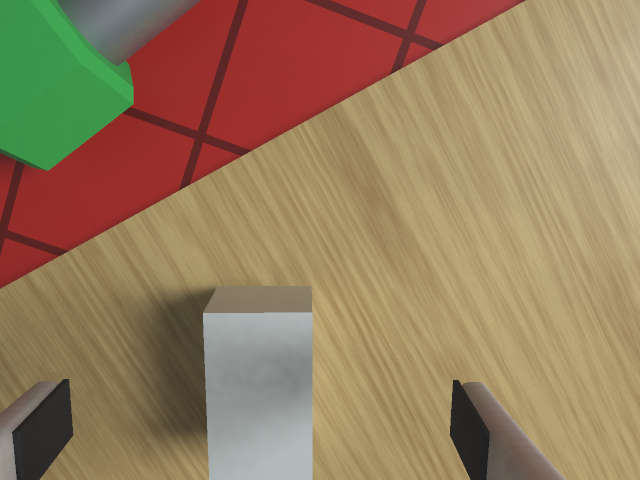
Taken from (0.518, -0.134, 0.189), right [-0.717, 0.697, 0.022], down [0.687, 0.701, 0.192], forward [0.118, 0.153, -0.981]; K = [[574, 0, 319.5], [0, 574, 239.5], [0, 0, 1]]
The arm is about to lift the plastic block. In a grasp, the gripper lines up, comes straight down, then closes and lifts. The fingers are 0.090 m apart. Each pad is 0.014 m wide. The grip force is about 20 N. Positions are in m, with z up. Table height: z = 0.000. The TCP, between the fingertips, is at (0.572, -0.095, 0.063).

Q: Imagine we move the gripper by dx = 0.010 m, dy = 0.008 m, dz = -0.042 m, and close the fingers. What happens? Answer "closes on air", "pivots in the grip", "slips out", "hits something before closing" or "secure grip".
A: secure grip

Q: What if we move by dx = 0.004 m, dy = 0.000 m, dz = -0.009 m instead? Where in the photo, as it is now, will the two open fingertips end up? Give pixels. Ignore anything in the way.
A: (74, 400) and (429, 400)

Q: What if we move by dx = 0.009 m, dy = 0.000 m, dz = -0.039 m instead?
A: (103, 365) and (397, 366)

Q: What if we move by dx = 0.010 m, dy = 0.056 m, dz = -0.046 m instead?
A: (237, 470) and (506, 470)

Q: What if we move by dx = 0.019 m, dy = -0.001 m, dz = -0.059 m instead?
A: (102, 358) and (366, 358)

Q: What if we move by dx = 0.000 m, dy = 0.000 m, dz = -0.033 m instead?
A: (117, 353) and (423, 354)

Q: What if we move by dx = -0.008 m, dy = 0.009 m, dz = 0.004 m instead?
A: (120, 418) and (507, 418)
